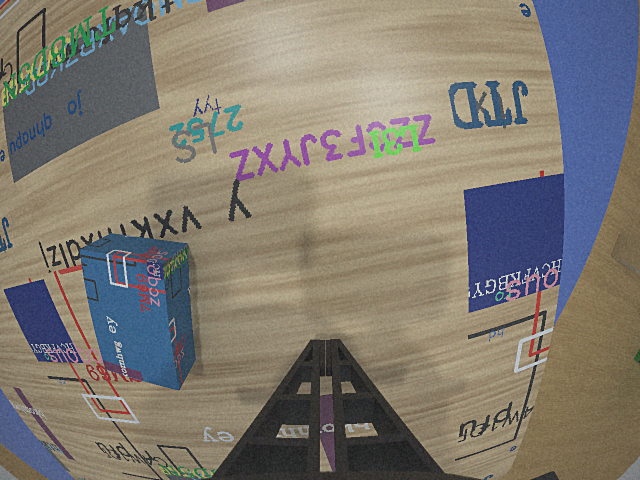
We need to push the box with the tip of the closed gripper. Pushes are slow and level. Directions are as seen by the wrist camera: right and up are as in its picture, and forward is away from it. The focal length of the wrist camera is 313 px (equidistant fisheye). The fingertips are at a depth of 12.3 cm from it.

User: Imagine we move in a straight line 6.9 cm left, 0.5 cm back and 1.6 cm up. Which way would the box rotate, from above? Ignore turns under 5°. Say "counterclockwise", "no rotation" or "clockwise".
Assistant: counterclockwise

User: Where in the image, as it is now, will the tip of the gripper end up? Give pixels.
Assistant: [160, 302]

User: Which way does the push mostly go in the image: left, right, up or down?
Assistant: left

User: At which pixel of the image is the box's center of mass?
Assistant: [140, 312]

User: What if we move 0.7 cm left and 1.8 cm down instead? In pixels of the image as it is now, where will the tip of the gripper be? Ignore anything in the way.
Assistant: [309, 382]

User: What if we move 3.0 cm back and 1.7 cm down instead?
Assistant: [326, 416]

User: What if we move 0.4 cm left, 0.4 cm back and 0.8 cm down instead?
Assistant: [314, 366]
